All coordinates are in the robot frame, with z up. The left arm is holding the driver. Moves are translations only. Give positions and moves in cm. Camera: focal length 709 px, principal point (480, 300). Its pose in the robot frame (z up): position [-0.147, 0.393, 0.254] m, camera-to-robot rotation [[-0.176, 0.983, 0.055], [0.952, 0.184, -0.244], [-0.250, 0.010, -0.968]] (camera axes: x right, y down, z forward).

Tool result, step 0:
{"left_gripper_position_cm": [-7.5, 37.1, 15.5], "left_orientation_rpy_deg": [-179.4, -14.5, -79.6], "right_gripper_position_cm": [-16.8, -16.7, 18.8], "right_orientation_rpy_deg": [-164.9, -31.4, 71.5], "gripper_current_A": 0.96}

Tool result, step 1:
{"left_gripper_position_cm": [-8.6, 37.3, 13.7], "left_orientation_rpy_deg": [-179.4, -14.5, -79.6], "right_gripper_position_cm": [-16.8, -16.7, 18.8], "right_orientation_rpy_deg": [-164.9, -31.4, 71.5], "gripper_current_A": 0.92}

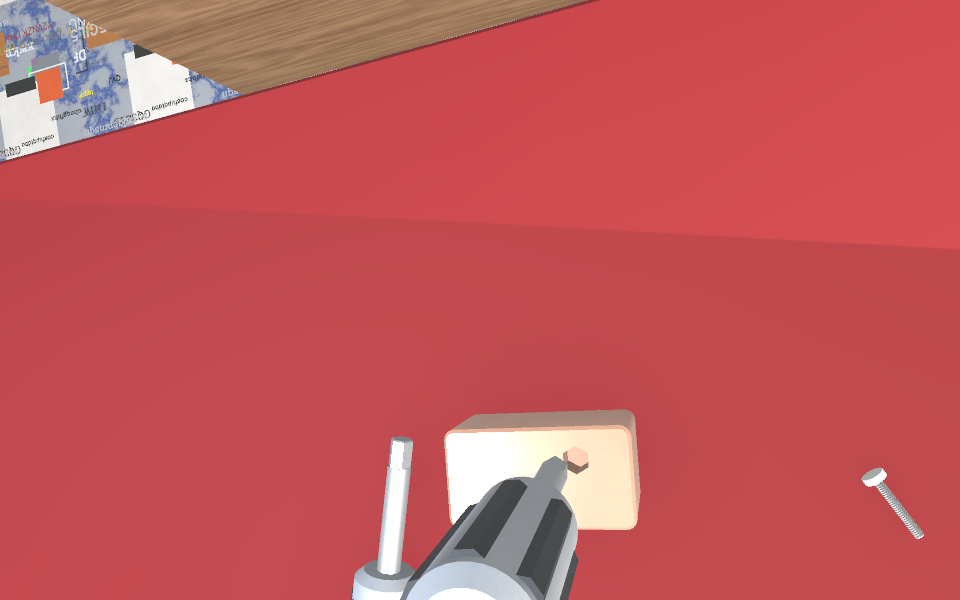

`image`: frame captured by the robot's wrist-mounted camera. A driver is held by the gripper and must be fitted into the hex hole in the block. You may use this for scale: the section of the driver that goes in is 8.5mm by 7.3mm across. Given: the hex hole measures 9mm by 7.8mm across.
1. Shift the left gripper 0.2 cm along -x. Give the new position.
[-8.8, 37.3, 13.7]
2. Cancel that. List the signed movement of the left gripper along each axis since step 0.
[-1.1, 0.2, -1.8]
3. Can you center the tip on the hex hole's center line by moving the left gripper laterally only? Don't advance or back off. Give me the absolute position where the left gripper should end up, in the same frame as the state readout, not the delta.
[-8.7, 37.8, 13.7]
